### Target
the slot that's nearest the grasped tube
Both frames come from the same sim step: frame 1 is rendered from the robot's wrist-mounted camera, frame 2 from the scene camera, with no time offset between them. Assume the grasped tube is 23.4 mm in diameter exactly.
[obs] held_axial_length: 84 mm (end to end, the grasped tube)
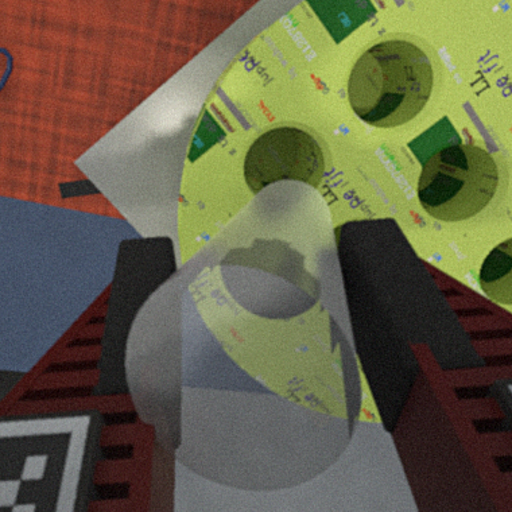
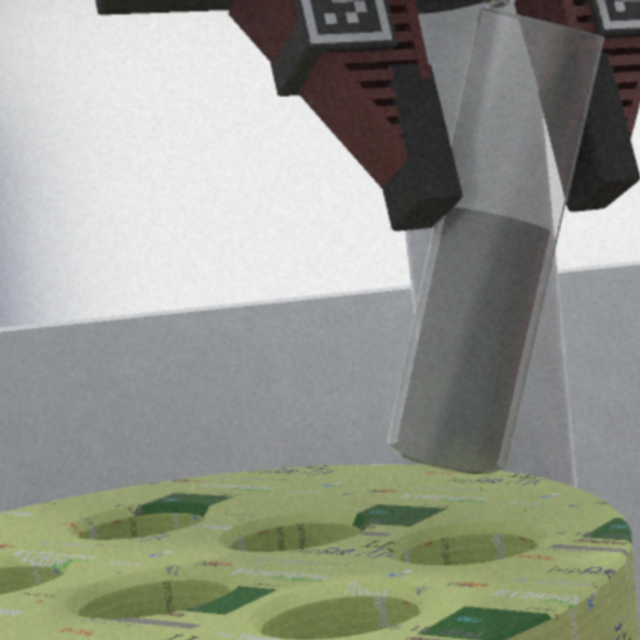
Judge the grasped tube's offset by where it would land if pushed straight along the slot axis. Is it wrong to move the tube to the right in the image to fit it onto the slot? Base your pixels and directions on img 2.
No
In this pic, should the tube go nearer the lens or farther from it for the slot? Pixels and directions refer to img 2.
Nearer
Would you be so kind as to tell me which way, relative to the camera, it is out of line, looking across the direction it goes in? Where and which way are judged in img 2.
Away from the camera
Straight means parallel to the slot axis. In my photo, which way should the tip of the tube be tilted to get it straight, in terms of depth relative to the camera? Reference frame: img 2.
Toward the camera
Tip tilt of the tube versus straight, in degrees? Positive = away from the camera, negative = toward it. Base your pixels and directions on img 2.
+3°
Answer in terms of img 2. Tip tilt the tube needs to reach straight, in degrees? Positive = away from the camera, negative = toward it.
-3°
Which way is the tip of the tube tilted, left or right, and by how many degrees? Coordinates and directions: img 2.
Left, 17 degrees
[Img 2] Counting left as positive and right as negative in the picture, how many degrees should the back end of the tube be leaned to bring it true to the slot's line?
17°
